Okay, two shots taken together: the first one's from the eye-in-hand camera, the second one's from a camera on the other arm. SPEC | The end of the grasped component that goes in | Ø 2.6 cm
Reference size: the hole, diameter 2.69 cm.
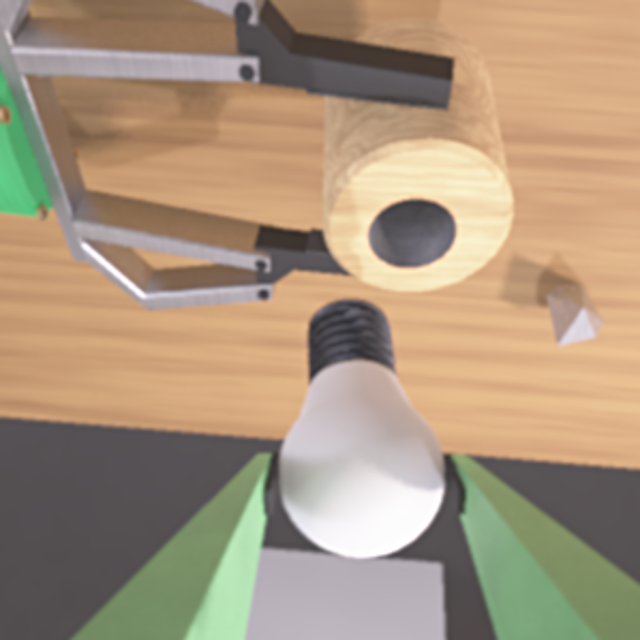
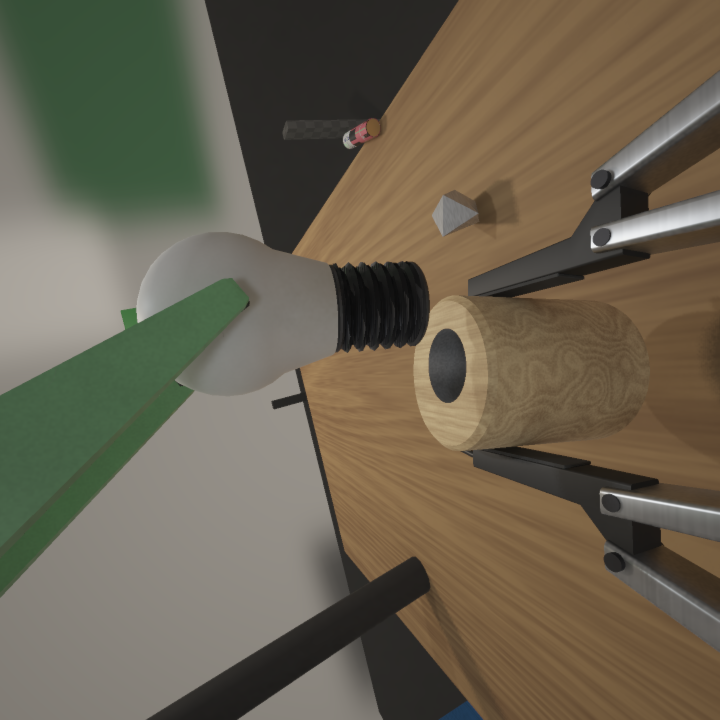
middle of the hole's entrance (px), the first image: (412, 235)
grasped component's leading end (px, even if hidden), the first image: (348, 328)
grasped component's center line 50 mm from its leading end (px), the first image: (360, 461)
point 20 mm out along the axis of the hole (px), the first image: (416, 284)
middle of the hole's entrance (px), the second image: (445, 365)
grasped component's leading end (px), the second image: (413, 304)
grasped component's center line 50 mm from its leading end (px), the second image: (241, 315)
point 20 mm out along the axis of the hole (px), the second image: (394, 366)
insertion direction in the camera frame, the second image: [0.96, -0.02, 0.27]
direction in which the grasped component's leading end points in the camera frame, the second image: [0.97, -0.10, 0.22]
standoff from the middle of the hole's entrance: 20.8 mm
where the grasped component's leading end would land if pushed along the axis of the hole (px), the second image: (473, 305)
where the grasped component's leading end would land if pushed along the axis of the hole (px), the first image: (347, 278)

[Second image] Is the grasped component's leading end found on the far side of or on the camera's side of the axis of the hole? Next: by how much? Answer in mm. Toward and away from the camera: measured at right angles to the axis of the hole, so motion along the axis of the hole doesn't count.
camera's side, 16.4 mm

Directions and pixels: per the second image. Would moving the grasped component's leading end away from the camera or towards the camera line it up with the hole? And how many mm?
away, 16.4 mm

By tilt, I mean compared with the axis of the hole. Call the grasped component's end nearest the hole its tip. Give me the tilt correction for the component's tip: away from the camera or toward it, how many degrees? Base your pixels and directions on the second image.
Away from the camera, 3°

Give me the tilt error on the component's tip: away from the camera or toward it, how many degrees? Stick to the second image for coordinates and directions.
Toward the camera, 3°

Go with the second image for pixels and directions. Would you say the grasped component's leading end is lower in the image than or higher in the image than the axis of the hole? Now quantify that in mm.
higher, 20.2 mm

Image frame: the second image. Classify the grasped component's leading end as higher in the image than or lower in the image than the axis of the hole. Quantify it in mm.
higher, 20.2 mm

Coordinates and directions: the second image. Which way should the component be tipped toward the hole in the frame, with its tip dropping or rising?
dropping

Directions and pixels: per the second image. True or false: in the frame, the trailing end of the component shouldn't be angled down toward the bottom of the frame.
True

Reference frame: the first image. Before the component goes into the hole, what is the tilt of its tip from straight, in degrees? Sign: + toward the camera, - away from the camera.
-4°

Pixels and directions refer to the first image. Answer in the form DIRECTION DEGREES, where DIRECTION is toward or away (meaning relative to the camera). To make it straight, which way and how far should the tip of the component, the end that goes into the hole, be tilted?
toward 4
